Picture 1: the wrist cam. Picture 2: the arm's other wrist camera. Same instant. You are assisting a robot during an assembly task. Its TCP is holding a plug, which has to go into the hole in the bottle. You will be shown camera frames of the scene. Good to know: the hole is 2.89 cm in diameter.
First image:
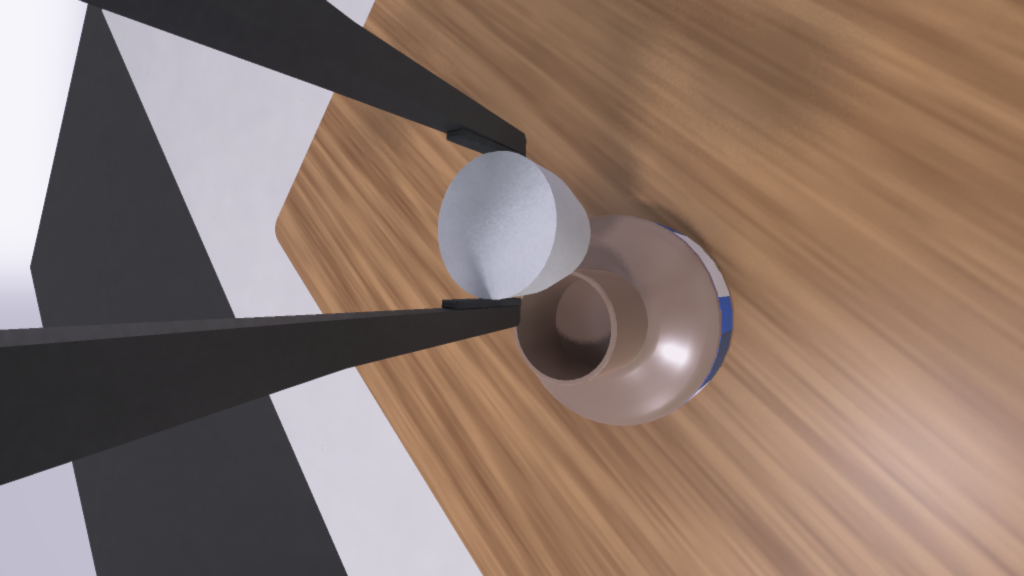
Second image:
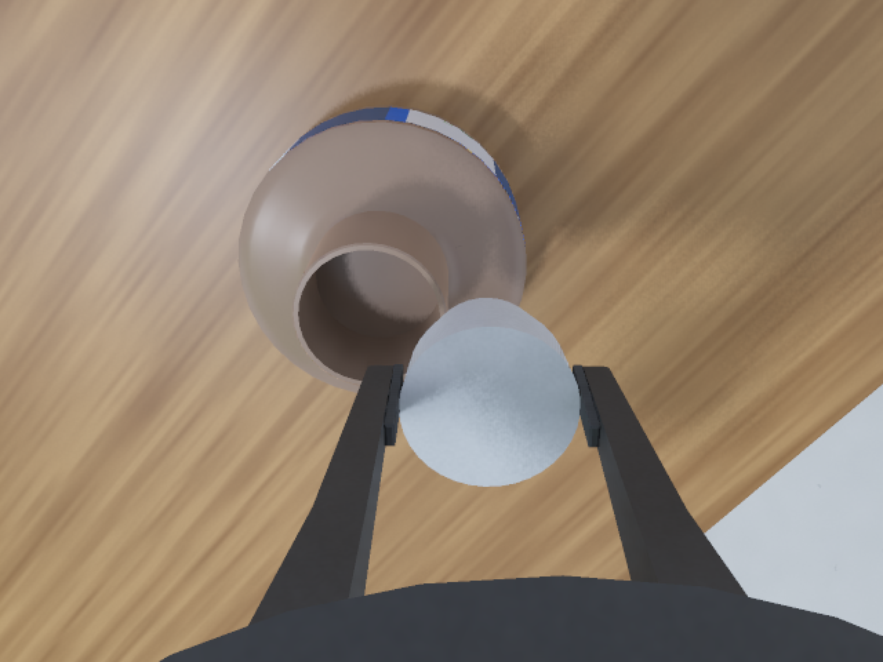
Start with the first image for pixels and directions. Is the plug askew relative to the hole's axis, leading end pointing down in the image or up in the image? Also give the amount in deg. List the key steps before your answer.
Leading end at x=548, y=235
20 mm back along its center line: x=500, y=227
If it were straight, that would be at x=500, y=227
The difference has a component of 0.0 px up in the image
At about 4.79 px/mm, that's 0.0 / 4.79 = 0.0 mm
Its back end leans asin(0.0 / 20) = 0° that way
Answer: 0°
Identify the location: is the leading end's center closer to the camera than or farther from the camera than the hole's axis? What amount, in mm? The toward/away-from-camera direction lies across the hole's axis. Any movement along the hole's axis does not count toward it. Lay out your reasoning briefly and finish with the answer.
The first image: leading end at x=548, y=235, hole at x=560, y=326
The second image: leading end at x=485, y=351, hole at x=369, y=318
Let g be the gap along the axis, d the offset away from the first image's camera, and s the offset downward in the first image
s ≈ -23.3 mm
In the first image it looks -0.8 mm out along the axis: 0.49 g + 0.86 d + 0.17 s = -0.8
In the second image it looks 0.6 mm out along the axis: 0.39 g - 0.88 d + 0.28 s = 0.6
Solving: g = 11.6 mm, d = -2.9 mm
Answer: 2.9 mm closer
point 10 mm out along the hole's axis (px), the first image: x=541, y=329
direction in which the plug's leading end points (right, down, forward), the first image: [0.57, 0.00, 0.82]
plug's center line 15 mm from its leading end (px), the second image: x=488, y=387
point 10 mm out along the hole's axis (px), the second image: x=364, y=337
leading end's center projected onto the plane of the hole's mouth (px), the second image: x=484, y=328
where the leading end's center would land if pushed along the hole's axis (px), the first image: x=570, y=239
